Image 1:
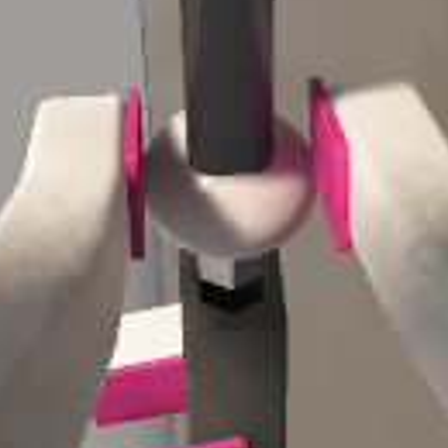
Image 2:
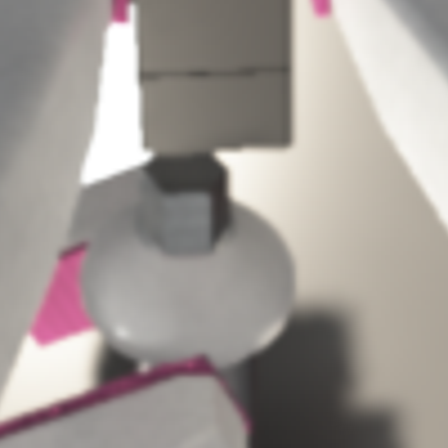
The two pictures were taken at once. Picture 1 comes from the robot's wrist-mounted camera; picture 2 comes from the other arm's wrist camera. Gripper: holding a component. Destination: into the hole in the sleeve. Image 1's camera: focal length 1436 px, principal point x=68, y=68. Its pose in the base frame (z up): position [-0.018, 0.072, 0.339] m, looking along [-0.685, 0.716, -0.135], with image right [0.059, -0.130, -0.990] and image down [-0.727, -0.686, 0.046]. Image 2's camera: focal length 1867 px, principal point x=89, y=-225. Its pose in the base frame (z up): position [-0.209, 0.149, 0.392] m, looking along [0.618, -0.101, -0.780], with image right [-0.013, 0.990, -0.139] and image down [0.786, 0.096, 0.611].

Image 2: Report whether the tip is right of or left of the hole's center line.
Left

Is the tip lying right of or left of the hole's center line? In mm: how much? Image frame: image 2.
Left, 2 mm

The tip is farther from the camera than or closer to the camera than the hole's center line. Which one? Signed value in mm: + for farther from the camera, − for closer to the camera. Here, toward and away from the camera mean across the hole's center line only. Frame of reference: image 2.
0
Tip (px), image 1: x=229, y=264
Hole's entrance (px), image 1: x=231, y=286
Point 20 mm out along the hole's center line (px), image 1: x=227, y=114
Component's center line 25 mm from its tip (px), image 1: x=226, y=31
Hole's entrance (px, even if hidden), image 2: x=212, y=106
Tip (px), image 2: x=184, y=167
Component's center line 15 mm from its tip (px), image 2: x=188, y=329
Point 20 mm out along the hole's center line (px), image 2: x=218, y=327
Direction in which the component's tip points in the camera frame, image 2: [-0.05, -0.87, -0.50]
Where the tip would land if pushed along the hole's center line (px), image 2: x=182, y=109
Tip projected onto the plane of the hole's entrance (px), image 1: x=230, y=303

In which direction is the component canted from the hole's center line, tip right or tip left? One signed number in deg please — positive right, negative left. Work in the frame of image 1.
0
